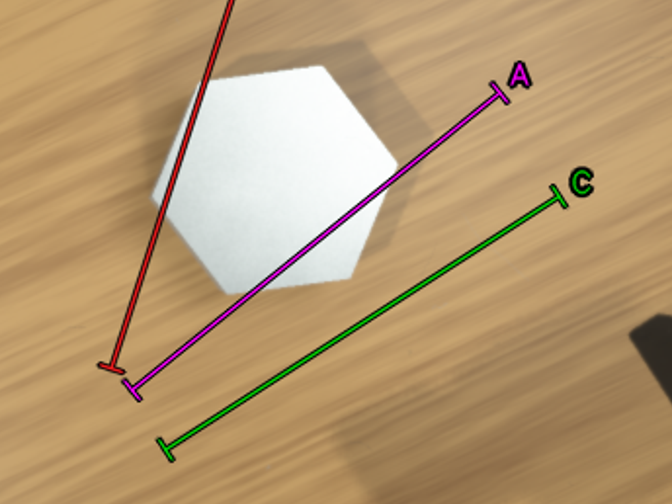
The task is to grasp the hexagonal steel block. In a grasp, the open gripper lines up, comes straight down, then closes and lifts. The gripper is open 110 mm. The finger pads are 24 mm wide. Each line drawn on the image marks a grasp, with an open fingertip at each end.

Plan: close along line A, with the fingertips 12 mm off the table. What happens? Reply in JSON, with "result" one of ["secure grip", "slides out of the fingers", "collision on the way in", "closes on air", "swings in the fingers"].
{"result": "secure grip"}
